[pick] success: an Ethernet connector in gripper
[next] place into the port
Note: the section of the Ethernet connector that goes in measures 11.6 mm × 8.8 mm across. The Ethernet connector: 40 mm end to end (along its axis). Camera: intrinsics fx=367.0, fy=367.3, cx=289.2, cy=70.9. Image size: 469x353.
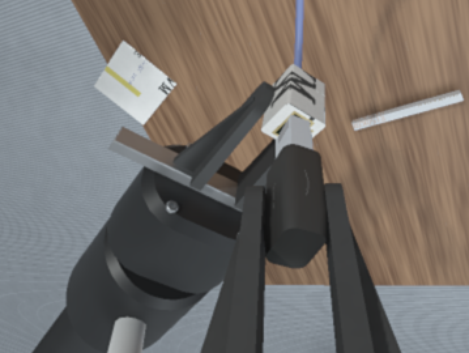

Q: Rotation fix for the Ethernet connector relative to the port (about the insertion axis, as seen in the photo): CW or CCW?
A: CW
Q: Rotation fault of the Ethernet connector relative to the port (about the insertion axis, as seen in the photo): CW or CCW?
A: CCW
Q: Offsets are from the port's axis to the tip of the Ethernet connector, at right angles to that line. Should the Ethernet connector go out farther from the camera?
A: Yes
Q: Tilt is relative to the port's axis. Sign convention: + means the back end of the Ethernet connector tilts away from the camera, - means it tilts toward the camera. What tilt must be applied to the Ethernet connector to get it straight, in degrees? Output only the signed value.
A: +4
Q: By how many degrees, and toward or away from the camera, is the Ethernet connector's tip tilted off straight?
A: 4 degrees, away from the camera.
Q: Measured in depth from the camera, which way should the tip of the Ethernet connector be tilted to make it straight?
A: Toward the camera
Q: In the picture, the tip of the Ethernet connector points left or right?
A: left
